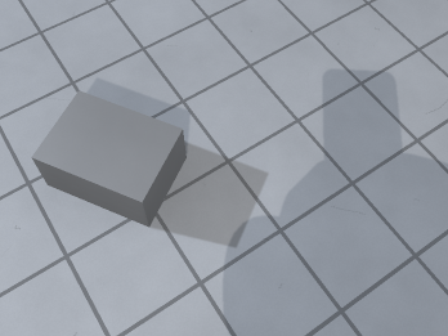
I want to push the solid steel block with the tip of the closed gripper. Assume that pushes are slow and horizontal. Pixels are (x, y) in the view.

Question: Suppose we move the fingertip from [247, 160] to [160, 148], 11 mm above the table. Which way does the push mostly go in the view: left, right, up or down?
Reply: left

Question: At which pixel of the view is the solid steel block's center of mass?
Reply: [113, 157]

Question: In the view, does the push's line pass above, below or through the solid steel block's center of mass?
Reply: Above it

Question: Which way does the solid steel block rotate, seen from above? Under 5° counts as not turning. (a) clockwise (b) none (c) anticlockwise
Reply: c
